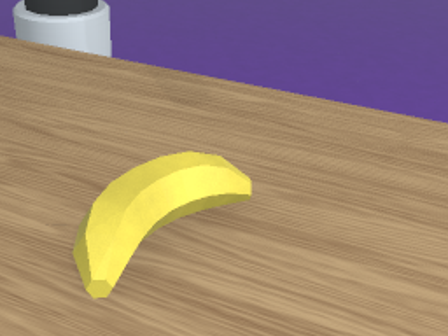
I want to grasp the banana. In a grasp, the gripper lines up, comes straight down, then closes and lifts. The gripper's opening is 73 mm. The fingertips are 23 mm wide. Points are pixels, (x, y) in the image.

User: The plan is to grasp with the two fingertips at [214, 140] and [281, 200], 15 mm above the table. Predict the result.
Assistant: It slips out of the fingers as they lift.
